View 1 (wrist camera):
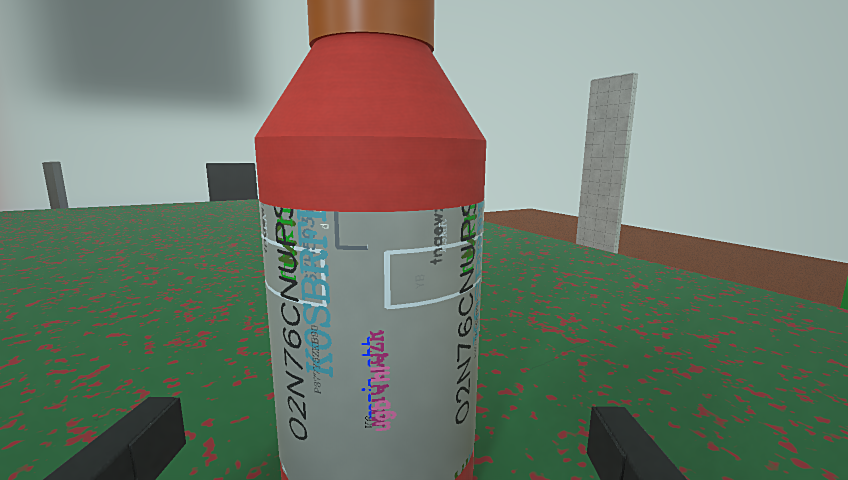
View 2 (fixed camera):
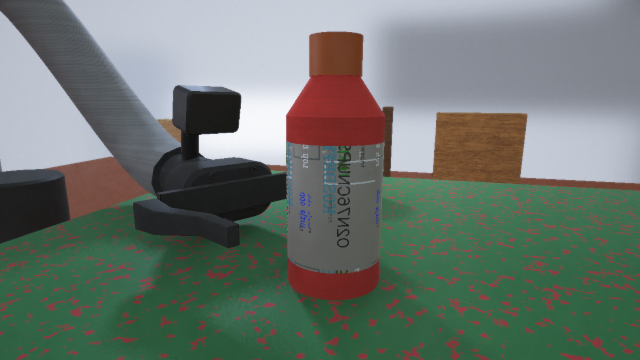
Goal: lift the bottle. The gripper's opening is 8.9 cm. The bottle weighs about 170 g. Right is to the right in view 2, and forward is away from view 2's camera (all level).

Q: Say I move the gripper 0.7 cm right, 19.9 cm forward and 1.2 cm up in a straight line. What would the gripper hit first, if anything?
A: The cylinder
